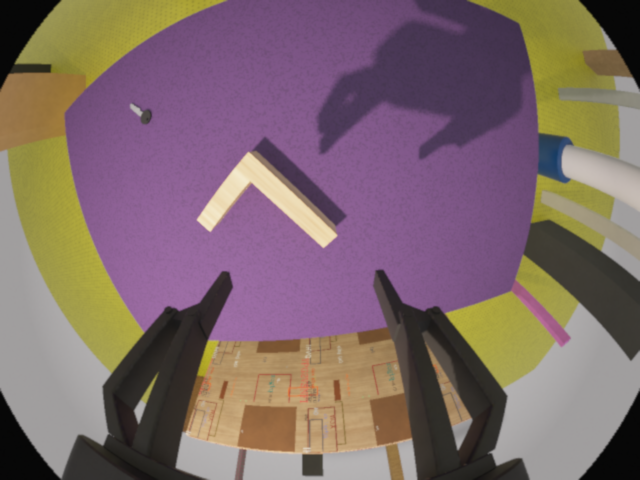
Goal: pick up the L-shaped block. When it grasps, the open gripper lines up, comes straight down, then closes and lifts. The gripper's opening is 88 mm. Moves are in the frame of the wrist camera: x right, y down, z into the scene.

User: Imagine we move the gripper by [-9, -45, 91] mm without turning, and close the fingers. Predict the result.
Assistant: The fingers miss it, and close on air.

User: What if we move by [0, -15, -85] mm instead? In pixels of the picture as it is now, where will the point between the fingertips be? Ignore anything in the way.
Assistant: [264, 285]

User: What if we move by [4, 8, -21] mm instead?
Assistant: [305, 303]
